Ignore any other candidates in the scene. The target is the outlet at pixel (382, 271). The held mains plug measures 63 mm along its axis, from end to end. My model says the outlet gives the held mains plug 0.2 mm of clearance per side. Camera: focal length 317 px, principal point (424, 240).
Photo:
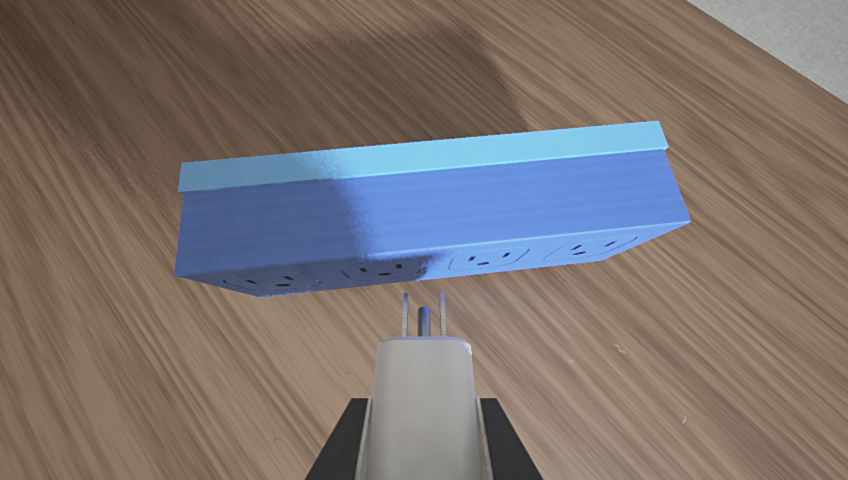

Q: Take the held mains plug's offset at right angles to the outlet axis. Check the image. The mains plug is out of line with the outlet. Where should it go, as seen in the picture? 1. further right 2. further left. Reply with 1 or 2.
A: 2

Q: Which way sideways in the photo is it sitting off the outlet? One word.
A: right

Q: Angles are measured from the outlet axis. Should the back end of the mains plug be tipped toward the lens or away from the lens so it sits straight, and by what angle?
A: Away from the lens, 18°

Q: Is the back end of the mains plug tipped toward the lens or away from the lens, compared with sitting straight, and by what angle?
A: Toward the lens, 18°

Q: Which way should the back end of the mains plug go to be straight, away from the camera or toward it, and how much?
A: Away from the camera, 18 degrees.

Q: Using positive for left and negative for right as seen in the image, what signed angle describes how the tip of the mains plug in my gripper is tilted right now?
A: -7°

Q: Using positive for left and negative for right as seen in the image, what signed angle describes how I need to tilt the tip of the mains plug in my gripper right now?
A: 7°
